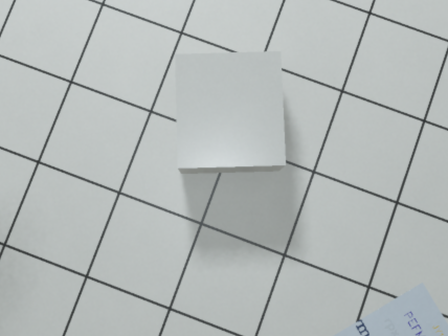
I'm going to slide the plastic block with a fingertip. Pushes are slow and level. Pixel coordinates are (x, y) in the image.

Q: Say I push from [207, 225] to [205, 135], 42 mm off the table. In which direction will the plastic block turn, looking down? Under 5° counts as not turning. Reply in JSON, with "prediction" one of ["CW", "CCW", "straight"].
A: {"prediction": "CW"}
